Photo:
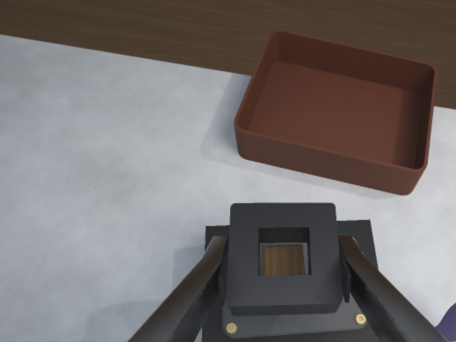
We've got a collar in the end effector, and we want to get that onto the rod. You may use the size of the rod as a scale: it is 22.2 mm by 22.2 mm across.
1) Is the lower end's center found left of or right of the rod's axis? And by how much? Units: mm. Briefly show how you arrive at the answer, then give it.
Lower end at (284, 264), rod at (283, 262)
Gap along the axis ≈ 12.7 mm
Pushed straight on, it lands at (283, 273)
Its miss has a component of 0.7 px right
Scale that way ≈ 1.93 px/mm
Offset = 0.7 / 1.93 = 0.4 mm
So: right, 0.4 mm
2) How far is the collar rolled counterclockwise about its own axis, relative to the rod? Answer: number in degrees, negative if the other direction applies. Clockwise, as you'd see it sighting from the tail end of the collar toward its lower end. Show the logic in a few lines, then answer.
Across its lower end, its midline runs from (232, 265) to (334, 263)
Matched to the rod, that would run from (232, 267) to (334, 261)
So it's rolled about 2° clockwise
So: -2
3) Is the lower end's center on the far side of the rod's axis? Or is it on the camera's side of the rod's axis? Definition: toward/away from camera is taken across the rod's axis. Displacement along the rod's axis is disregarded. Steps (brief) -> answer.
Lower end at (284, 264), rod at (283, 262)
Gap along the axis ≈ 12.7 mm
Pushed straight on, it lands at (283, 273)
Its miss has a component of 11.0 px towards the camera
Scale that way ≈ 1.8 px/mm
Offset = 11.0 / 1.8 = 6.1 mm
So: camera's side
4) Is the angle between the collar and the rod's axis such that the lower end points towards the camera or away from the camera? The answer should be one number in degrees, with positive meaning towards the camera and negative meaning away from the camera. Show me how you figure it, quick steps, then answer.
If it were straight, the collar would be seen about 21° from end-on
It's seen about 21° from end-on
Its tail end leans 21 - 21 = 0°
So: 0
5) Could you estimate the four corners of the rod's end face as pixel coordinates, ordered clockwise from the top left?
(265, 247), (299, 245), (302, 278), (266, 280)
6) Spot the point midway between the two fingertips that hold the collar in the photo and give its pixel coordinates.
(283, 247)
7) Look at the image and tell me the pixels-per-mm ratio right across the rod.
1.9
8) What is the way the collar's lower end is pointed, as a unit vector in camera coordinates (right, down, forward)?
[-0.08, 0.43, 0.90]
